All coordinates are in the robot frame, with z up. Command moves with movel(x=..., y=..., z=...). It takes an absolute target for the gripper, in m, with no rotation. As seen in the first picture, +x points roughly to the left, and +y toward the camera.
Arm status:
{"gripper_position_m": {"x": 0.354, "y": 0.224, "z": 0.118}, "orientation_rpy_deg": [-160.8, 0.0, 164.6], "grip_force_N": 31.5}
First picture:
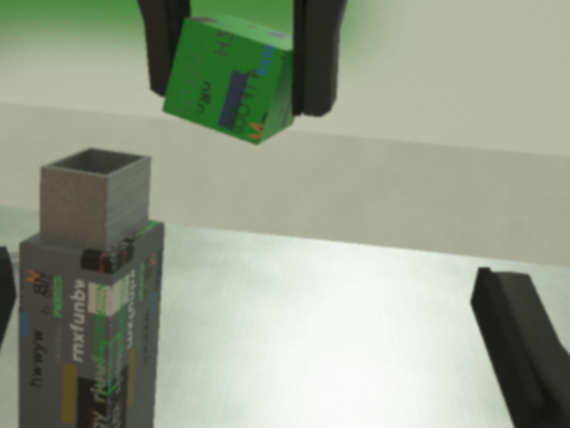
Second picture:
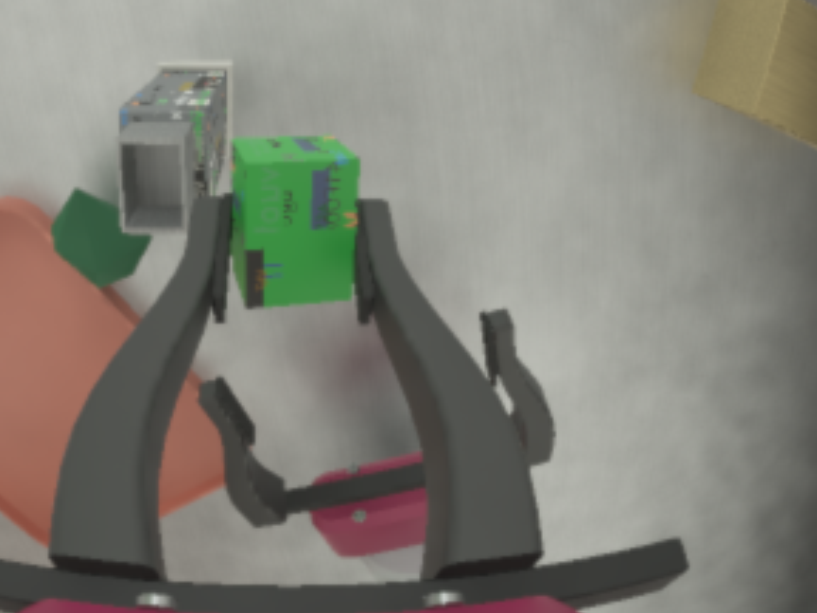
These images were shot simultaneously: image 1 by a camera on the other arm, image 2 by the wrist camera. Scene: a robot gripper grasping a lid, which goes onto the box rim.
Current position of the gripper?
{"x": 0.354, "y": 0.224, "z": 0.118}

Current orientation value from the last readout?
[-160.8, 0.0, 164.6]

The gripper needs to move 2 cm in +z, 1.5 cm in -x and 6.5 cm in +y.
movel(x=0.339, y=0.289, z=0.138)
